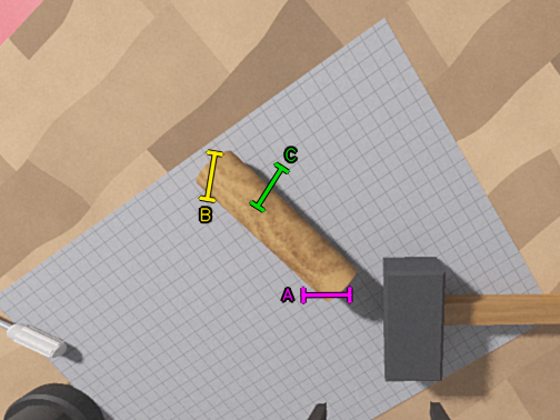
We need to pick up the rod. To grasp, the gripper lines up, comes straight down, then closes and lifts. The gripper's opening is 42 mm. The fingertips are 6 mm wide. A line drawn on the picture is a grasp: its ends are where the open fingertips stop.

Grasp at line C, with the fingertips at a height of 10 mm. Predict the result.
A finger hits the rod on the way in.
